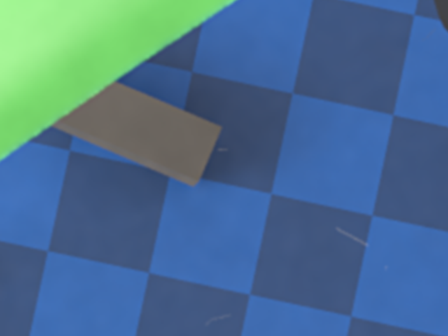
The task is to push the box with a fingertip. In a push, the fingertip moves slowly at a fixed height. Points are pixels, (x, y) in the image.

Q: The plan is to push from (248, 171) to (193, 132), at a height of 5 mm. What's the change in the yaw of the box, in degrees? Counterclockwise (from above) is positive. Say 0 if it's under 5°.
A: 13
